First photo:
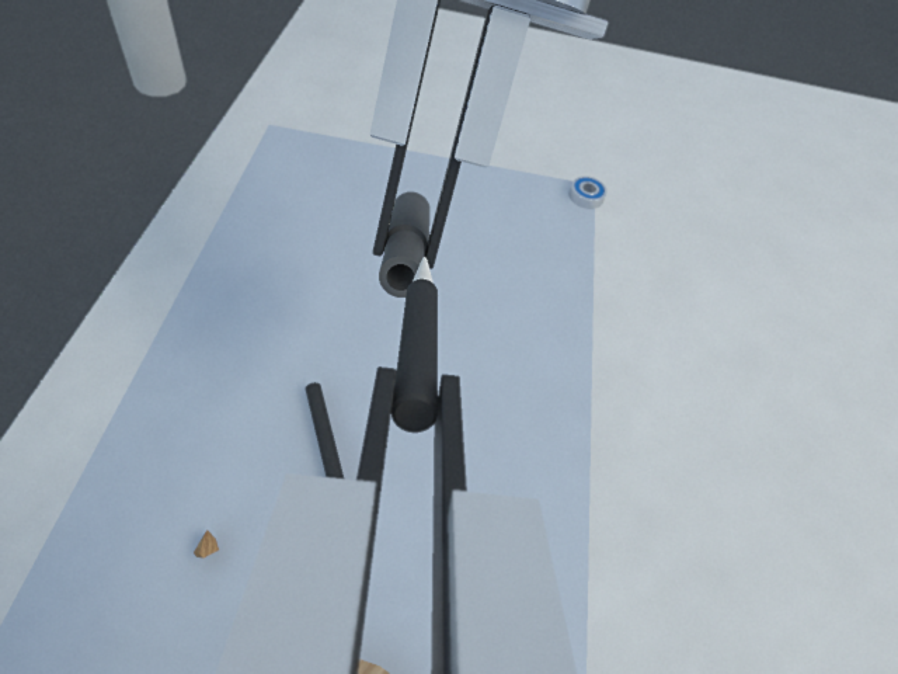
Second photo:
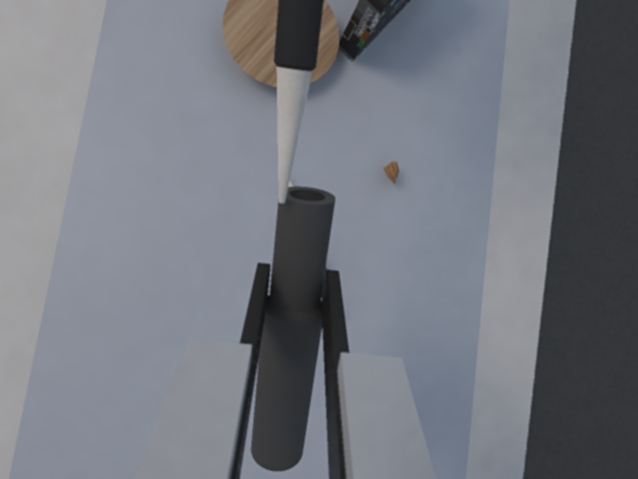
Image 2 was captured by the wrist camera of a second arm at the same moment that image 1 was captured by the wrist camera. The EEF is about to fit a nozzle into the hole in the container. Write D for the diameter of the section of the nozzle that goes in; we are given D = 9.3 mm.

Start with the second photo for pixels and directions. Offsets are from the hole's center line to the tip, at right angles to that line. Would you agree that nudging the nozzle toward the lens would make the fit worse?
Yes
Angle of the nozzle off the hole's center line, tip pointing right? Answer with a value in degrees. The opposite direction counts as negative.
0
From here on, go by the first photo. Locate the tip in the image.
(424, 259)
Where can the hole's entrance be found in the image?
(400, 277)
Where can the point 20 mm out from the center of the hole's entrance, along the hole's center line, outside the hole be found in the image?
(397, 295)
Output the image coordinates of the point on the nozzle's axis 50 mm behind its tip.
(421, 307)
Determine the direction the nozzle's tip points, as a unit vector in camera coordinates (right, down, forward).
[-0.01, -0.43, 0.90]
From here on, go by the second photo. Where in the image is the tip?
(281, 202)
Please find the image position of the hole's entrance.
(307, 195)
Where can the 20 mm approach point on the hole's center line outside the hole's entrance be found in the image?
(315, 131)
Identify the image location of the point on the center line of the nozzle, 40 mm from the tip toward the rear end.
(295, 55)
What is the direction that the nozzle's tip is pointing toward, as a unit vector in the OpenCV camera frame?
[-0.12, 0.91, 0.39]
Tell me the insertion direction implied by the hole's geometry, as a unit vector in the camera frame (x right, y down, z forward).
[-0.12, 0.91, 0.39]
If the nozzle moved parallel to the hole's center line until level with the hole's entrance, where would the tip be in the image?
(281, 202)
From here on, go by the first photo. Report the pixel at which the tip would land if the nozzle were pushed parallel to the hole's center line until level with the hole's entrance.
(424, 259)
